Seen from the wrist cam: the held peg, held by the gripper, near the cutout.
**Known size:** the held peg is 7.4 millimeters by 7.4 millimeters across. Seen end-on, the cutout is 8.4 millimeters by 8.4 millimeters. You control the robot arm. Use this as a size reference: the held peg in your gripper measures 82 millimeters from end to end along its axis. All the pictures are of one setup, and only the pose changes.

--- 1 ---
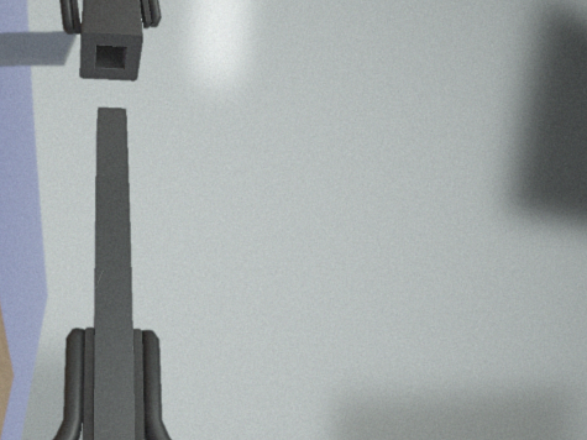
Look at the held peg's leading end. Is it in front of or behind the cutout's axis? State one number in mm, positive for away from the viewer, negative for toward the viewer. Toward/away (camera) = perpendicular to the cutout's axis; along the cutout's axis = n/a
0.0

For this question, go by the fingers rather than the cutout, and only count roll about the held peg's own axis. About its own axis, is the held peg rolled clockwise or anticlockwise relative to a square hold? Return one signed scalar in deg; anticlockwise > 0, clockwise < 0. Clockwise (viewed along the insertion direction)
0

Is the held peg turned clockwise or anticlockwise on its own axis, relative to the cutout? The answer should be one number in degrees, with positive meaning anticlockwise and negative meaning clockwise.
0

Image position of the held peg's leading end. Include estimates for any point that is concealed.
[111, 116]

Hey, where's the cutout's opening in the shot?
[110, 57]

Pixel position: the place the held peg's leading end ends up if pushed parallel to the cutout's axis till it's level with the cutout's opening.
[110, 57]

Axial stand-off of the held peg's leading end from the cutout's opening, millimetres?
24.9 mm

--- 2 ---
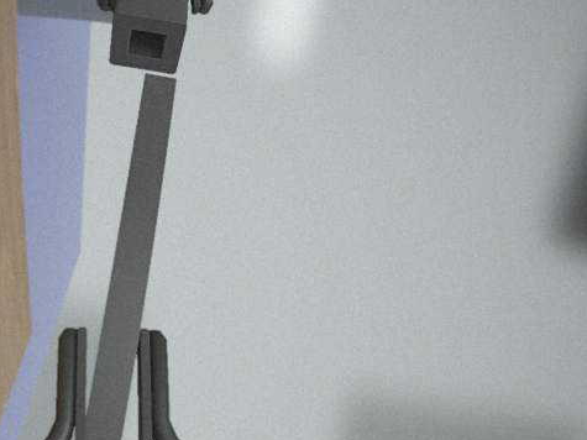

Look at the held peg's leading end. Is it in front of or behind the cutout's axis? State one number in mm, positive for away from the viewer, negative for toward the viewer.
1.2

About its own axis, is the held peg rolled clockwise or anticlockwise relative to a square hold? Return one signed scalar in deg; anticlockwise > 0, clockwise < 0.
2

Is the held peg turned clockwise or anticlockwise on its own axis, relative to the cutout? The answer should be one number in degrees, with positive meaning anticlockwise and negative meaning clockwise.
0

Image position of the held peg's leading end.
[159, 83]

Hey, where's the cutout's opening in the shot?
[146, 45]

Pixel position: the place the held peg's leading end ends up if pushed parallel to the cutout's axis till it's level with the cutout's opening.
[163, 51]

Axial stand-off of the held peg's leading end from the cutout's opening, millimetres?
11.8 mm

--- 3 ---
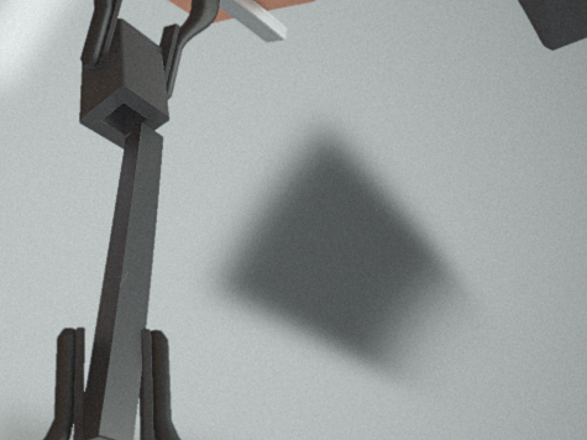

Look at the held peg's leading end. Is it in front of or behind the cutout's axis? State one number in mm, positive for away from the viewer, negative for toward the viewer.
5.0

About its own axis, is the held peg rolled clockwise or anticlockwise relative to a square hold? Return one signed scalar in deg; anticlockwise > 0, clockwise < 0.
-30

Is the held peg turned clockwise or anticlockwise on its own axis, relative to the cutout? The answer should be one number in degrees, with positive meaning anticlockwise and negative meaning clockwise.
8

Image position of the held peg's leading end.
[144, 136]

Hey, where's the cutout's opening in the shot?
[124, 120]

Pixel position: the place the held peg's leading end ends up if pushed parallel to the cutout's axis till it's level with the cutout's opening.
[144, 131]

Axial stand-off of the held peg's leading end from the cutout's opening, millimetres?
1.7 mm

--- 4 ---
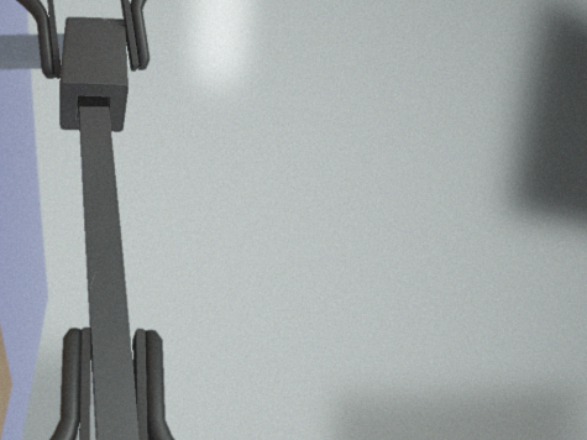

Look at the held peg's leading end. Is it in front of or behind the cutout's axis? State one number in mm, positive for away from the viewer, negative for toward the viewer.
-1.3

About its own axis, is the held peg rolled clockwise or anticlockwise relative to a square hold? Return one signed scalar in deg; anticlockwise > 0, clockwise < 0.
0

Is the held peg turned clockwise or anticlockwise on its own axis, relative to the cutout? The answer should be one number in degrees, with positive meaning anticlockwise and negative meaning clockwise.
0

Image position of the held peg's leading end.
[93, 116]

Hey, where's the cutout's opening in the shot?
[92, 108]

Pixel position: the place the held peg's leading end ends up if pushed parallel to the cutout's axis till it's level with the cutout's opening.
[93, 105]

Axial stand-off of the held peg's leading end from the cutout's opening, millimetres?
4.2 mm

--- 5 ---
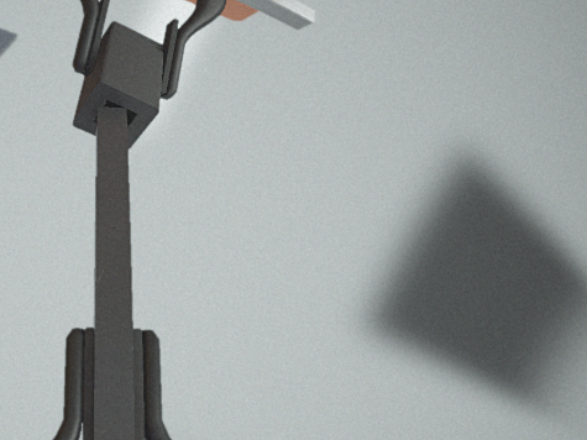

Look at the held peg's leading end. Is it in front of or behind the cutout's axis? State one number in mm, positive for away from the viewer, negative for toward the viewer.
-0.9

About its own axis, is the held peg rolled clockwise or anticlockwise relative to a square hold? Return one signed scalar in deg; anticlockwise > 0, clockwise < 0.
0

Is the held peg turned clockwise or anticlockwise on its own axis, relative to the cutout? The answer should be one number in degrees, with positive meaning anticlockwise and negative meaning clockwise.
22

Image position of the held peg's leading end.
[111, 116]

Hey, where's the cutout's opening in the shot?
[114, 117]

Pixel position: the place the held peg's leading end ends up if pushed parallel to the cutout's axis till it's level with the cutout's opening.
[111, 114]

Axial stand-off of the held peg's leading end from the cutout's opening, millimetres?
0.8 mm

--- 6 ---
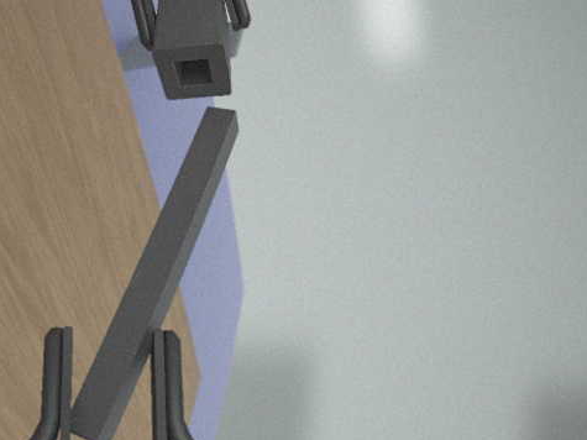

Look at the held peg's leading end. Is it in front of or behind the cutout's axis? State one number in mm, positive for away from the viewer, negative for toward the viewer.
5.6

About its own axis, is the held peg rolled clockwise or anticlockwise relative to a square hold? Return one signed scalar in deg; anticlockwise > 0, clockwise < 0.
24

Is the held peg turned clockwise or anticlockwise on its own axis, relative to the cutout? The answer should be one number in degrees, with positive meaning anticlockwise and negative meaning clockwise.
1

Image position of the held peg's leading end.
[223, 117]

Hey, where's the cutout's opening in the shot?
[193, 73]

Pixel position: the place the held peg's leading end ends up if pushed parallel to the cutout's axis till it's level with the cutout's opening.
[223, 90]

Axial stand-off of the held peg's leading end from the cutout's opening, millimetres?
9.9 mm

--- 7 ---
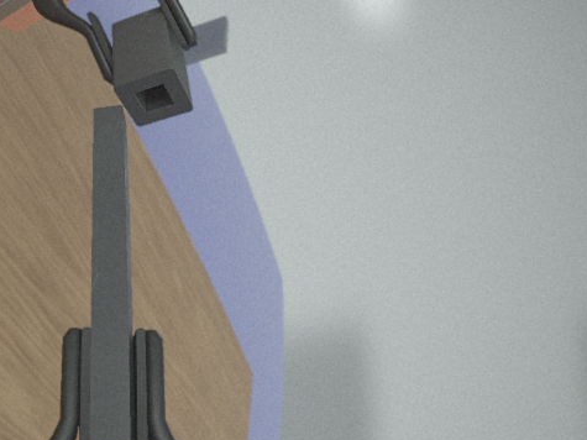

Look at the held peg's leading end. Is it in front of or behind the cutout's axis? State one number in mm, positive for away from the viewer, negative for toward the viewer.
-4.8

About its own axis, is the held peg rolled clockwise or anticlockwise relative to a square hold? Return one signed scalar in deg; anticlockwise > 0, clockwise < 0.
13

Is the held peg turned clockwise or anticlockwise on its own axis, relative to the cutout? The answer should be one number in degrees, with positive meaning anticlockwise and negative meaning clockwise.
-16

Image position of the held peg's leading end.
[110, 115]

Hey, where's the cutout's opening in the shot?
[154, 99]

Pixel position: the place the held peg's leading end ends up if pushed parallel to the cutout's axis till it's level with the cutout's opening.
[109, 88]

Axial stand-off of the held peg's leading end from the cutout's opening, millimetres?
10.5 mm

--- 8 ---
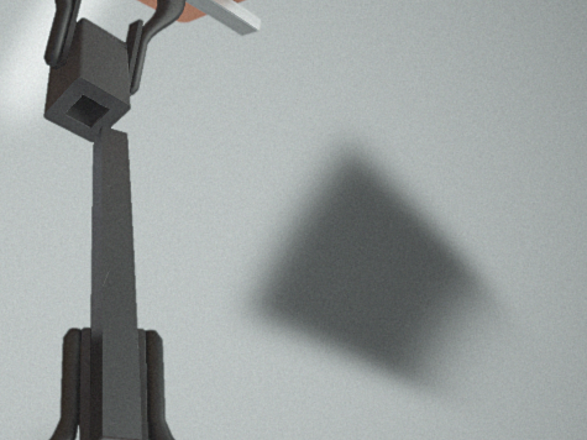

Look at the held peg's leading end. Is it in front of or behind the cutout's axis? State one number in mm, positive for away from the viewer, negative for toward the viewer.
5.0

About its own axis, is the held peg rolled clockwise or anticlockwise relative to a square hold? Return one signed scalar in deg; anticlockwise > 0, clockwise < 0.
-16

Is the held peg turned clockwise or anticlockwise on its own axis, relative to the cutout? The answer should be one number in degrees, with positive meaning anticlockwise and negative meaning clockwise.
17

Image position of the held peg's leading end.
[110, 138]

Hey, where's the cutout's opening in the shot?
[86, 112]

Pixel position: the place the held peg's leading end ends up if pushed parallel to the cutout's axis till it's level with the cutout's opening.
[109, 125]

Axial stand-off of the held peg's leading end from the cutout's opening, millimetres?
5.2 mm
